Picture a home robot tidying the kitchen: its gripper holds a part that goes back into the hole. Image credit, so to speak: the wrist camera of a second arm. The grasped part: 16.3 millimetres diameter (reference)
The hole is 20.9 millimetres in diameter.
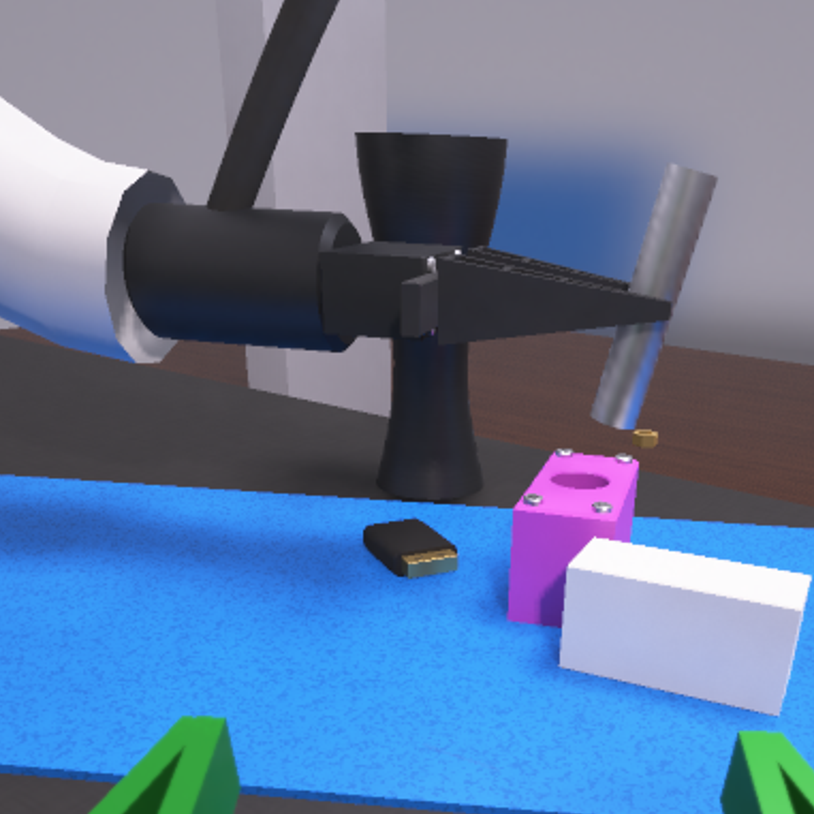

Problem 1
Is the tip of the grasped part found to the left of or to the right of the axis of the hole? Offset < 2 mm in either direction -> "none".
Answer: Right

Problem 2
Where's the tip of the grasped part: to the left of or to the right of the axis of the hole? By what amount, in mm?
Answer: 9.7 mm right

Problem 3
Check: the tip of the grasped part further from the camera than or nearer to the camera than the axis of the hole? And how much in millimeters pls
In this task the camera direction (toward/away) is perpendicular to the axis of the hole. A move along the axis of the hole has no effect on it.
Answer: Hard to tell from this view: probably between 2.0 mm nearer and 9.0 mm further. A closer look or another angle would help.

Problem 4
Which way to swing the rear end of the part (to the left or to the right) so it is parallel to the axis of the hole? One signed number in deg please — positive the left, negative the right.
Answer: 12

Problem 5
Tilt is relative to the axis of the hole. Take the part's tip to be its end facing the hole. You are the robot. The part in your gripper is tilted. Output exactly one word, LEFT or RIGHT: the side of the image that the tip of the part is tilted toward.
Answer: LEFT
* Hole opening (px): [579, 479]
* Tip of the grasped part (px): [612, 420]
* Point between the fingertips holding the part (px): [672, 306]
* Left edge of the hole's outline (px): [550, 477]
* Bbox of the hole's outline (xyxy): [550, 471, 608, 488]
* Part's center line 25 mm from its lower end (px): [635, 348]
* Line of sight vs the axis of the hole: 73°
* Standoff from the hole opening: 21.0 mm
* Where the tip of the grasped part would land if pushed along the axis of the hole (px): [606, 479]
